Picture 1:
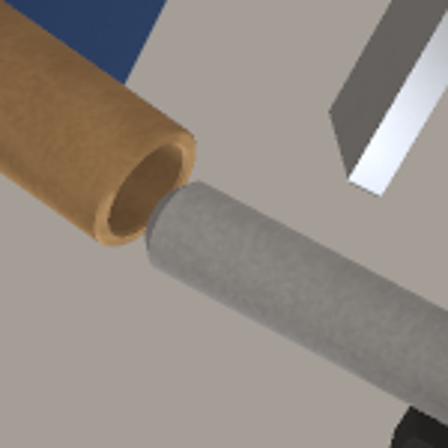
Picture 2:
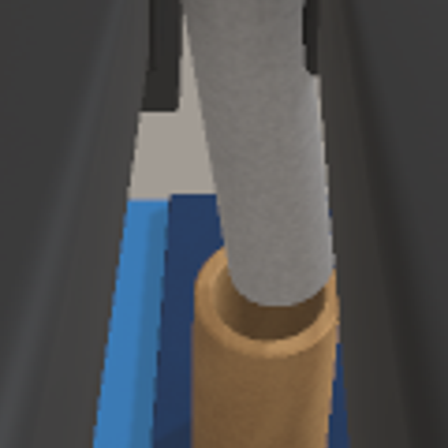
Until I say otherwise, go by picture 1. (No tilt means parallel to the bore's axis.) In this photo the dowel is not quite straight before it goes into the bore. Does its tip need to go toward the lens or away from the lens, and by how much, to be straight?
Toward the lens, 3°

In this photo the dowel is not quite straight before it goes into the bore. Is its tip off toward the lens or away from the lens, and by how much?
Away from the lens, 3°

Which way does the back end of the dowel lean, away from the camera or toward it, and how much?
Toward the camera, 3 degrees.

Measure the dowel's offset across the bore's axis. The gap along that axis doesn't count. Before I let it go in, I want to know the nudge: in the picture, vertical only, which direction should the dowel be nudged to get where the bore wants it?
Up

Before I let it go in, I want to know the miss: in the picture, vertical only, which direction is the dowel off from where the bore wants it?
Down

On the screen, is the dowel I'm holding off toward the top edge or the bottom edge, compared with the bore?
bottom

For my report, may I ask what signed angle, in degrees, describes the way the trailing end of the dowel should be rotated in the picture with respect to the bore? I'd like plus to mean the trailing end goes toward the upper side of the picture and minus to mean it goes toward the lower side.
-7°
